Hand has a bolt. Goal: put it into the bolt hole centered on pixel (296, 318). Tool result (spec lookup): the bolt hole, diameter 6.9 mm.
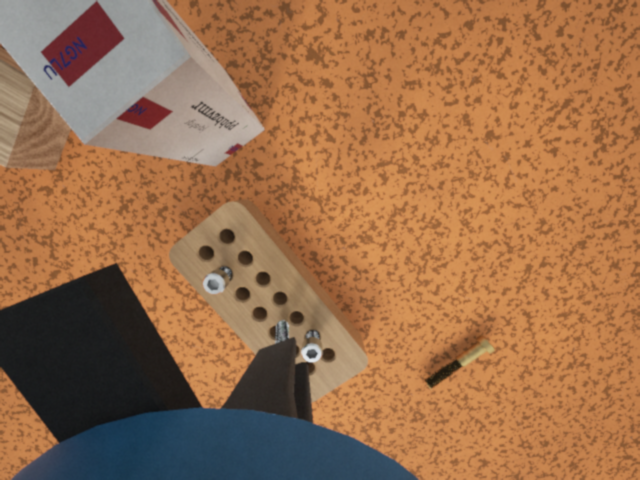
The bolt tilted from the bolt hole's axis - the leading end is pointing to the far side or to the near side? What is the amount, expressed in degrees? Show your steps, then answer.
If it were straight, the bolt would be seen about 32° from end-on
It's seen about 34° from end-on
Its back end leans 34 - 32 = 2° to the far side, so its leading end points to the near side
Answer: near side, 2 deg
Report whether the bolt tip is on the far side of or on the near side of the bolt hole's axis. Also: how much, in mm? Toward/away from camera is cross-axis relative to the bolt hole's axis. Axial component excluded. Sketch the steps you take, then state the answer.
Leading end at (282, 325), bolt hole at (296, 318)
Gap along the axis ≈ 2.2 mm
Pushed straight in, it lands at (283, 322)
Its miss has a component of 7.0 px to the far side
Scale that way ≈ 1.91 px/mm
Offset = 7.0 / 1.91 = 3.7 mm
Answer: far side, 3.7 mm
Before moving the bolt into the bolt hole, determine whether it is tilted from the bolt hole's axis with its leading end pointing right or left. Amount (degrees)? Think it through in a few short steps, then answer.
Leading end at (282, 325)
10 mm back along its center line: (282, 338)
If it were straight, that would be at (279, 338)
The difference has a component of 3.3 px right
At about 2.33 px/mm, that's 3.3 / 2.33 = 1.4 mm
Its back end leans asin(1.4 / 10) = 8° that way, so its leading end points left
Answer: left, 8 deg
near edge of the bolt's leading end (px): (283, 319)
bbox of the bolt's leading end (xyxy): [276, 319, 288, 330]
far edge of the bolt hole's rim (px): (295, 324)
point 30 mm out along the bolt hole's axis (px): (289, 361)
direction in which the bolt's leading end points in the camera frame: [-0.13, -0.26, 0.96]
